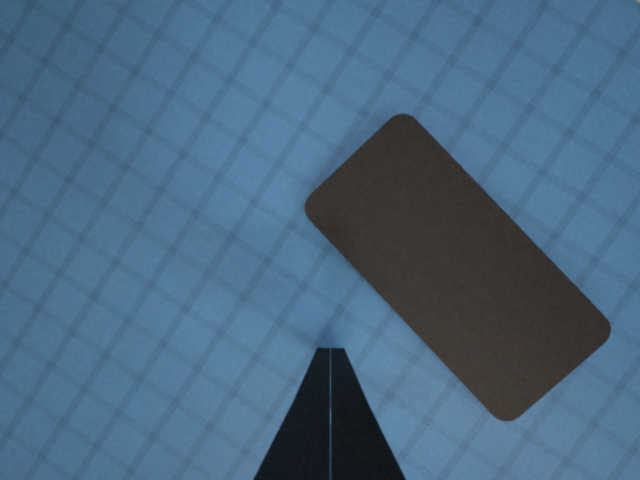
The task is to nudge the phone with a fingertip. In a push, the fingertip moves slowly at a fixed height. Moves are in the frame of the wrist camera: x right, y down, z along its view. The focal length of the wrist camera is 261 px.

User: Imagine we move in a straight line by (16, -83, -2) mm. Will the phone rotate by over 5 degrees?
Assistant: Yes

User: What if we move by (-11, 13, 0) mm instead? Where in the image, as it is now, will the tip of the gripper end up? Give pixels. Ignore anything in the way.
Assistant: (309, 379)
